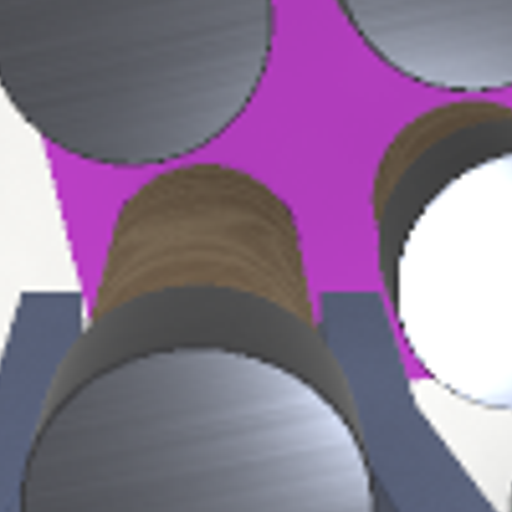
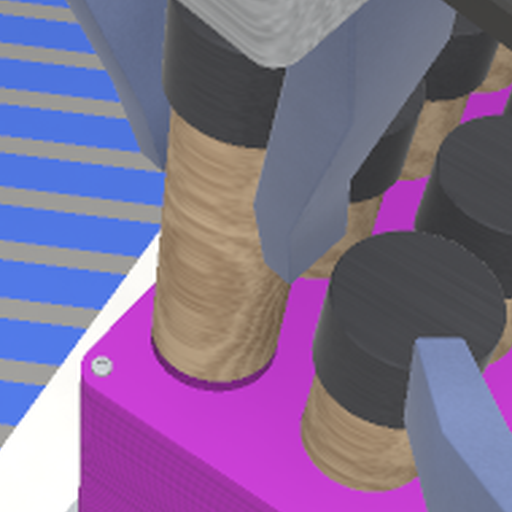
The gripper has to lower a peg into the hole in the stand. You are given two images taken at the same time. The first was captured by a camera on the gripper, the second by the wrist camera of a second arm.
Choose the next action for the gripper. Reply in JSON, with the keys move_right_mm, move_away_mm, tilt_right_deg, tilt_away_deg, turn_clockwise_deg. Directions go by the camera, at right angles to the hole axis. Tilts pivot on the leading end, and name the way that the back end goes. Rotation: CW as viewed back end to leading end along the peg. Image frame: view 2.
{"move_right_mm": 0.1, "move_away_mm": 0.0, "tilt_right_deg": 0, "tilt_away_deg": 0, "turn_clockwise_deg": 0}
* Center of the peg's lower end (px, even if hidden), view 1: (204, 254)
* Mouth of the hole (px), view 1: (205, 251)
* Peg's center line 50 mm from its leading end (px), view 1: (202, 356)
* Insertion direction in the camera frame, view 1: [0.00, -0.33, 0.94]
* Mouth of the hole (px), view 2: (214, 338)
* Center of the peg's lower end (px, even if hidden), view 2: (214, 333)
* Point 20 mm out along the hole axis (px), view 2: (222, 285)
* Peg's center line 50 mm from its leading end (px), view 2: (238, 185)
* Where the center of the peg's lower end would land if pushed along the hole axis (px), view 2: (213, 338)
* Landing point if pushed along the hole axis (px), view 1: (204, 251)
